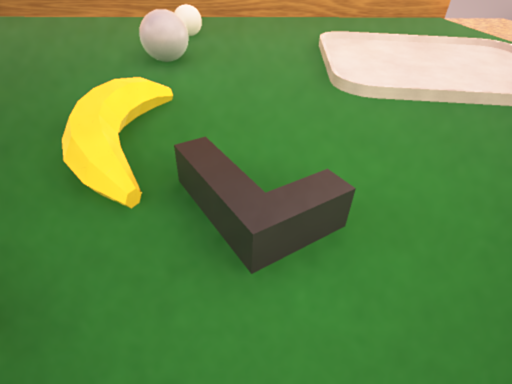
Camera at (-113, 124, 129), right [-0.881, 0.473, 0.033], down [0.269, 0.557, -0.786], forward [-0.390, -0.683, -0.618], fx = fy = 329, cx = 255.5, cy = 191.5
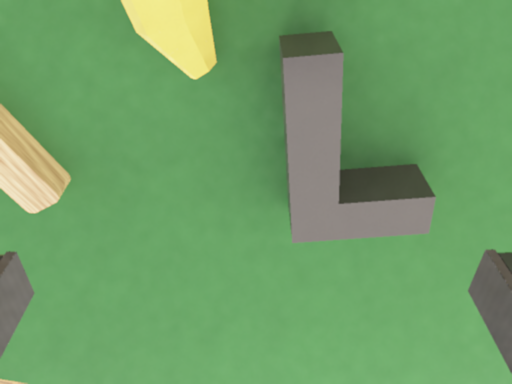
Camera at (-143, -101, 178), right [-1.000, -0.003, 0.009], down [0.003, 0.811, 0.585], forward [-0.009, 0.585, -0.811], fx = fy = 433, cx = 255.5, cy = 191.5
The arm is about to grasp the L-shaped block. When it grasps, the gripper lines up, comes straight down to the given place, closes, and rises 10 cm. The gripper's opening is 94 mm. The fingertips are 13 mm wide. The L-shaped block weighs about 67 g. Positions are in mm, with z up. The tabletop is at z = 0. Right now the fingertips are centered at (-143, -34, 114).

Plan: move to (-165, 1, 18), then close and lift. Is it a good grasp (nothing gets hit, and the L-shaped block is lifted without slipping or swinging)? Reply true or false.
true
